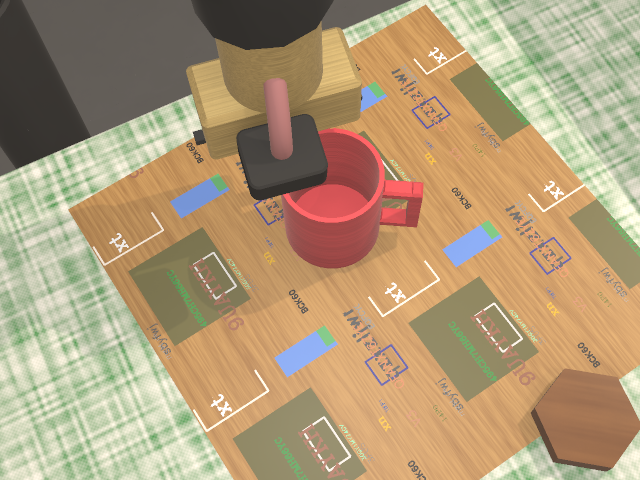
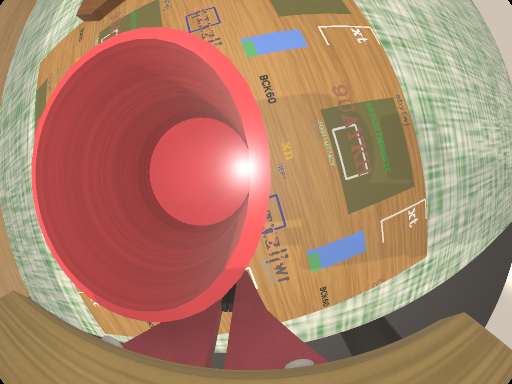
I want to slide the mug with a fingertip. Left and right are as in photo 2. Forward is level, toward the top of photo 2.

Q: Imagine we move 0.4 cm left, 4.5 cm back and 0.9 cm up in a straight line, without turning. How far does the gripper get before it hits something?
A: All the way
